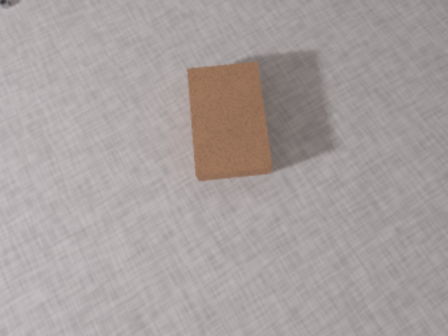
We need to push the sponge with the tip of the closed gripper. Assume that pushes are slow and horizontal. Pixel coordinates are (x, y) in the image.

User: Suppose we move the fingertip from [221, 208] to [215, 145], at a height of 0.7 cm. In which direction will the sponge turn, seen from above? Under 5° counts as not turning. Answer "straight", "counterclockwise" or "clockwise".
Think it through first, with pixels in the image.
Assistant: In the image, it goes mostly up.
The center of mass is at [228, 121].
The push's line passes left of the center of mass.
Pushing up, left of the center of mass, turns it clockwise.
Answer: clockwise
